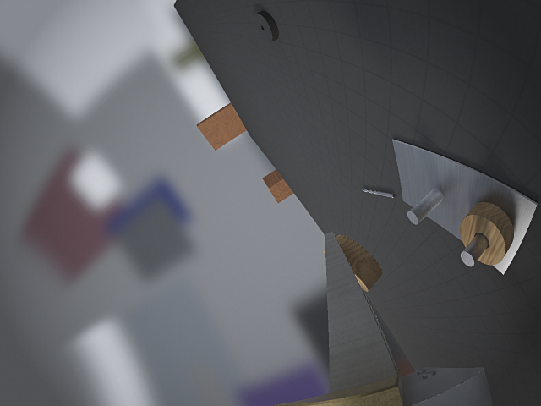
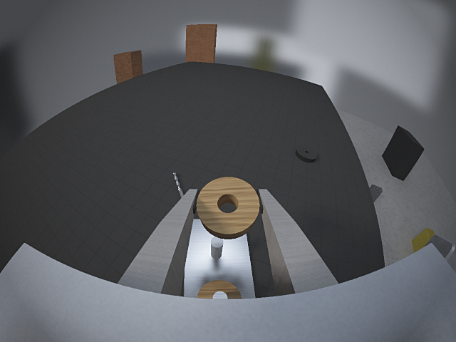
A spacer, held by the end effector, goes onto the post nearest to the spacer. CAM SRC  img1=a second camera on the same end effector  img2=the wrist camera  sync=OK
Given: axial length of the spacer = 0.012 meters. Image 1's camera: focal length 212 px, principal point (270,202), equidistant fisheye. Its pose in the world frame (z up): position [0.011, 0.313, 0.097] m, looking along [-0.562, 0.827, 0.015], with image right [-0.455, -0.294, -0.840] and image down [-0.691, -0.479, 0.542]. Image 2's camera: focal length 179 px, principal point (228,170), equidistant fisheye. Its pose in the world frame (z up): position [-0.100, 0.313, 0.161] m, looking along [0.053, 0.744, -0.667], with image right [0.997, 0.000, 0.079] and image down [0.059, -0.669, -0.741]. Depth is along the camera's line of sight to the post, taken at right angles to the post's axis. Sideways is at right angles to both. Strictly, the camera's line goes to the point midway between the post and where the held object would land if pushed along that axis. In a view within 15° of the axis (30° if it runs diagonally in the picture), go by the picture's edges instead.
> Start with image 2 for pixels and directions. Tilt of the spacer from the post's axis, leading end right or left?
Right
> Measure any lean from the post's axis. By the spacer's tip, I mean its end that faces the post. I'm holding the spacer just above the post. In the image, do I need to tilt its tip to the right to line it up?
No
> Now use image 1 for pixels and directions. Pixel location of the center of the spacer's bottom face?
(359,255)
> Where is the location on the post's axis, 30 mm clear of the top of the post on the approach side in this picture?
(378,246)
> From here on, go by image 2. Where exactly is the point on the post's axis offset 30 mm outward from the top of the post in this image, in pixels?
(218,222)
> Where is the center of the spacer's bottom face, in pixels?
(228,211)
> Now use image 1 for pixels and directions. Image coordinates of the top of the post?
(412,217)
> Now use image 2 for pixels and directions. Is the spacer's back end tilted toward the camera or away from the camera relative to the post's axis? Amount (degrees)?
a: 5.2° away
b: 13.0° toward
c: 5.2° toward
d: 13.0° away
b
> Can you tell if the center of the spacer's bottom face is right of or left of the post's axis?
Right
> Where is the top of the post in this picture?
(217,241)
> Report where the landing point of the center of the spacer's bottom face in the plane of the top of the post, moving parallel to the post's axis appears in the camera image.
(223,242)
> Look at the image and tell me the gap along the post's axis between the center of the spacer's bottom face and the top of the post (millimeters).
43 mm
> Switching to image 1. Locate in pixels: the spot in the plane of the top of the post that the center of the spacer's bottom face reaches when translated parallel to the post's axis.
(413,212)
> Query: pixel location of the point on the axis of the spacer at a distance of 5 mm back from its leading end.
(354,261)
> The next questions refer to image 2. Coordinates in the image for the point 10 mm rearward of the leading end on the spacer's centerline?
(228,205)
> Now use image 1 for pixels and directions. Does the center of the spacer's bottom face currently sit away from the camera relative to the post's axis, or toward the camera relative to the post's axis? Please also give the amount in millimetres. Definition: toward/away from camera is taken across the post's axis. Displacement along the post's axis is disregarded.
Toward, 5 mm
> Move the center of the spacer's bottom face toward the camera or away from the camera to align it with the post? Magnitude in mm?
Away, 5 mm
